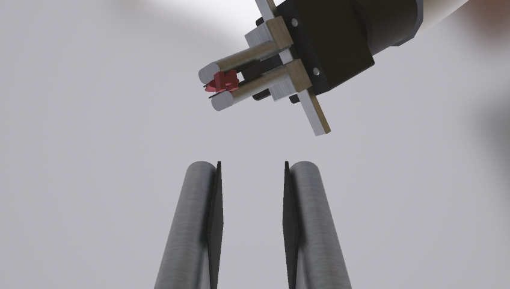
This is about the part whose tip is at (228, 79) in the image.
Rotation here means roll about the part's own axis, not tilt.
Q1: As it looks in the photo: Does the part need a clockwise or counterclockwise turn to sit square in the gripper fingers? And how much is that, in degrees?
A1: Counterclockwise, 18°
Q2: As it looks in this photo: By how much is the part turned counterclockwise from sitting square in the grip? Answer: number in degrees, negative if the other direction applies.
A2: -18
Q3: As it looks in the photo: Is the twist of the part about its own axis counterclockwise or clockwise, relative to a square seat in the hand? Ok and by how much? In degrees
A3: Clockwise, 18°
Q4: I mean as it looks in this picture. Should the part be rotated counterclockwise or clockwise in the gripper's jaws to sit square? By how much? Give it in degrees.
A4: Counterclockwise, 18°
